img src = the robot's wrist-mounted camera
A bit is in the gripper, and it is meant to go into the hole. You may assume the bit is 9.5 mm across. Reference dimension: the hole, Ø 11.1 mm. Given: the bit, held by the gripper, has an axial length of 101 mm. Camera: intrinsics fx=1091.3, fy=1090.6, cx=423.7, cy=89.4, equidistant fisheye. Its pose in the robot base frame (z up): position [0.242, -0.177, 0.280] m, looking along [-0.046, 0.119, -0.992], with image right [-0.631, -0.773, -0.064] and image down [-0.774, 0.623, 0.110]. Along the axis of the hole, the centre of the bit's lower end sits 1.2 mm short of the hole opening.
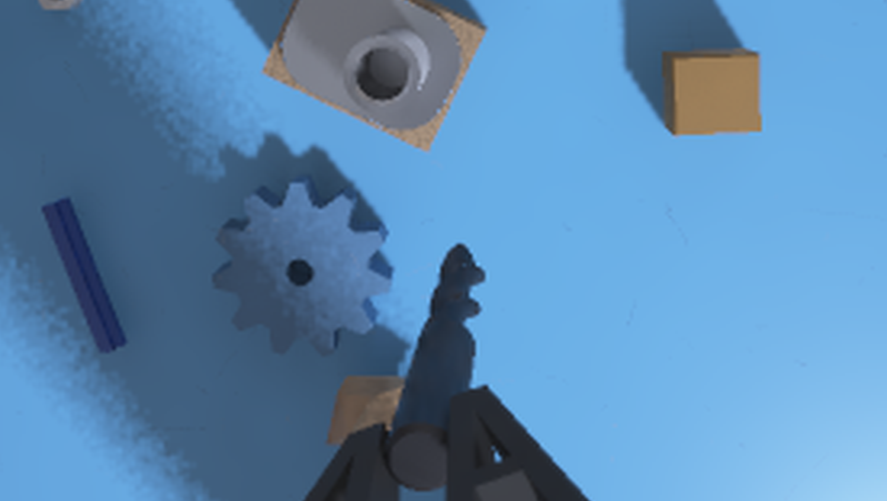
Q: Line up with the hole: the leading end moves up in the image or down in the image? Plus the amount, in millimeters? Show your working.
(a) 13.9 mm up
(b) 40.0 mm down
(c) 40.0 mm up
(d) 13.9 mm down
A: Leading end at (464, 263), hole at (381, 74)
Gap along the axis ≈ 1.2 mm
Pushed straight in, it lands at (465, 262)
Its miss has a component of 187.4 px down in the image
Scale that way ≈ 4.69 px/mm
Offset = 187.4 / 4.69 = 40.0 mm
So: c

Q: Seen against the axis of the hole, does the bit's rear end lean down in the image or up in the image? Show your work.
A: Leading end at (464, 263)
50 mm back along its center line: (449, 335)
If it were straight, that would be at (456, 343)
The difference has a component of 7.6 px up in the image
At about 5.6 px/mm, that's 7.6 / 5.6 = 1.4 mm
Its rear end leans asin(1.4 / 50) = 2° that way, so its leading end points down in the image
So: up

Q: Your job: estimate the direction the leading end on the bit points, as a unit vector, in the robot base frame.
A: [-0.04, 0.00, -1.00]

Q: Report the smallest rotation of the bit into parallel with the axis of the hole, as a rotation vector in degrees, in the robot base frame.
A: [0, -2, 0]

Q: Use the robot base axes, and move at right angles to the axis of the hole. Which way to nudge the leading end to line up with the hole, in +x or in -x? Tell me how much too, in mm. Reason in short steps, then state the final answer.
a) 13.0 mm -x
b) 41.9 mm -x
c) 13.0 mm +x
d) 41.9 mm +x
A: Move right ≈ -17.6 mm, along [-0.63, -0.77, 0.00]
Move down in the image ≈ -40.0 mm, along [-0.77, 0.63, 0.00]
x: -17.6 × -0.63 + -40.0 × -0.77 = 41.9 mm
So: d
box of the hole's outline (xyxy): [355, 48, 408, 100]
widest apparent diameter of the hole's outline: 53 px
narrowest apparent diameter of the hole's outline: 52 px
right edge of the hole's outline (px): (408, 74)
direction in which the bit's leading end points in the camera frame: [0.09, -0.08, 0.99]
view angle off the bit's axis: 14 degrees
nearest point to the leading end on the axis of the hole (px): (381, 75)
